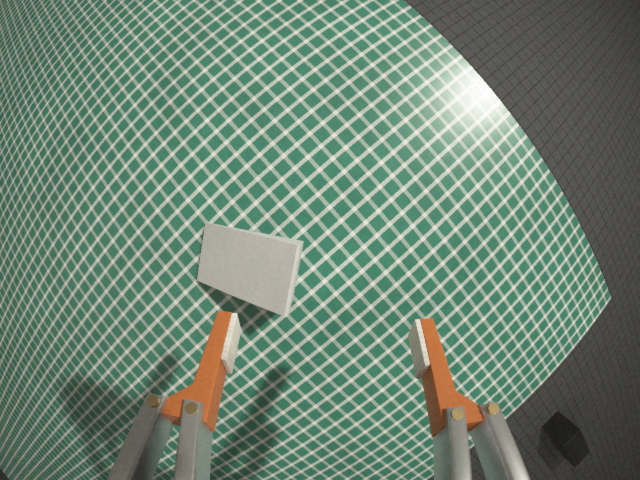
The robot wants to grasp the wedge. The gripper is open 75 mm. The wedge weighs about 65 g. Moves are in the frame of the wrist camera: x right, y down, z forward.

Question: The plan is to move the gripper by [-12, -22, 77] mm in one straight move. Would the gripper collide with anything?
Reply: Yes
